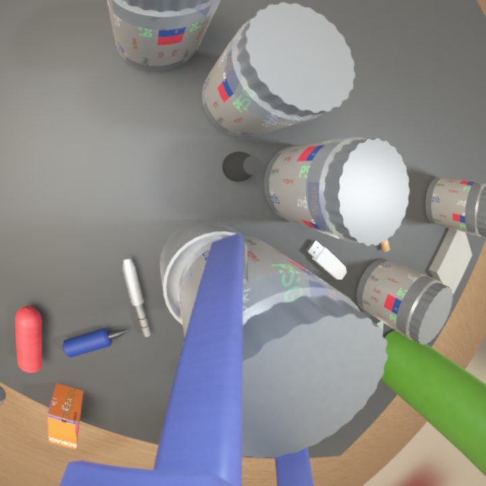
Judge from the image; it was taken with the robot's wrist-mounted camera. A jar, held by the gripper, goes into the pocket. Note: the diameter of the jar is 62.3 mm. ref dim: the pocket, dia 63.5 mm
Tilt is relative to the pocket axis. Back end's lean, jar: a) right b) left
b
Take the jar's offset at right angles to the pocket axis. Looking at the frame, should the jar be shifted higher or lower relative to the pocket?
Lower
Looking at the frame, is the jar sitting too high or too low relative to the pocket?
Too high
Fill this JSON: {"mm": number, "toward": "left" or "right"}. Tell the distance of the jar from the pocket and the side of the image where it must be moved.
{"mm": 5.4, "toward": "left"}
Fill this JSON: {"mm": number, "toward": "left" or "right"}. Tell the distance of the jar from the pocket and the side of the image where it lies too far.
{"mm": 5.4, "toward": "right"}
